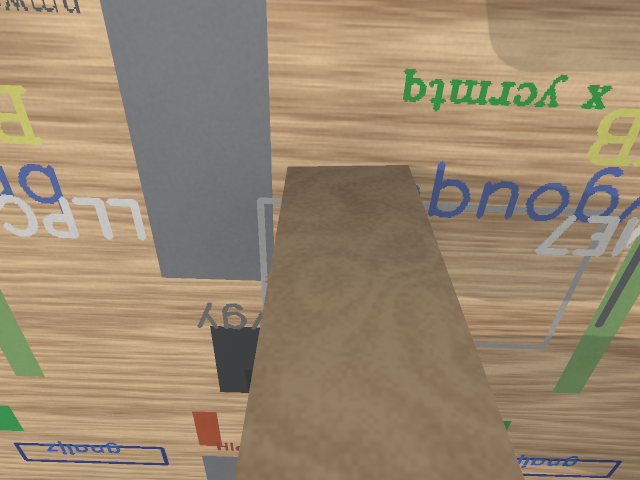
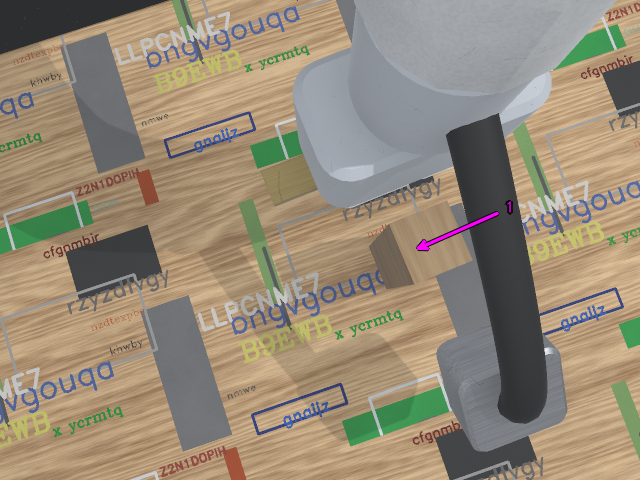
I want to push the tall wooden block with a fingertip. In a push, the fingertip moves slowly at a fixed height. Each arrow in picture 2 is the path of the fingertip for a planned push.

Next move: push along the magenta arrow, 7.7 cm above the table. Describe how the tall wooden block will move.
It starts to tip over.
